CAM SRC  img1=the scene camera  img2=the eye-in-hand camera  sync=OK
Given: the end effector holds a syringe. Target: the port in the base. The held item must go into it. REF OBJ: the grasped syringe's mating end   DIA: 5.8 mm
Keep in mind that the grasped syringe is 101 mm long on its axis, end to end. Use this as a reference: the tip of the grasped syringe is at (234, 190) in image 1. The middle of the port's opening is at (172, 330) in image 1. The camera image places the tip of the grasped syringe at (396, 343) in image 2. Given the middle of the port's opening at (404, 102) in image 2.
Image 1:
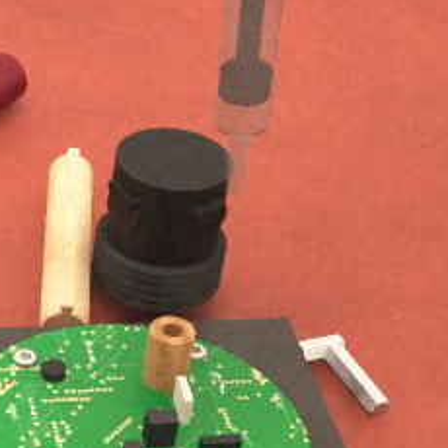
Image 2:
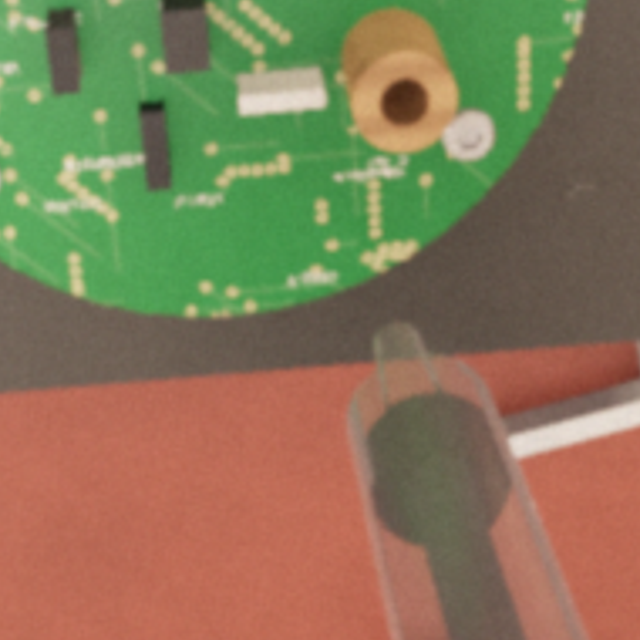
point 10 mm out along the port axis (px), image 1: (178, 300)
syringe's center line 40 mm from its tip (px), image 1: (249, 39)
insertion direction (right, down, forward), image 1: [-0.06, 0.71, 0.70]
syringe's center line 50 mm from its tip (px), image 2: (471, 587)
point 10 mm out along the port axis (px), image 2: (414, 132)
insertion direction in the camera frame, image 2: [0.00, -0.51, 0.86]
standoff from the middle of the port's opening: 48.2 mm
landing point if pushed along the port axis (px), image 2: (355, 164)
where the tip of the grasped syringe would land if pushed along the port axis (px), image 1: (203, 343)
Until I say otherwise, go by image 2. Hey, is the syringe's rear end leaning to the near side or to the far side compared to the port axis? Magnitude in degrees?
near side, 5 degrees
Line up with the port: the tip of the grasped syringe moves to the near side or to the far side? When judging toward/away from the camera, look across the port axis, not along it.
near side
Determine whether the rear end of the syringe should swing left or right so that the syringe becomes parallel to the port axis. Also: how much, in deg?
left, 2 degrees
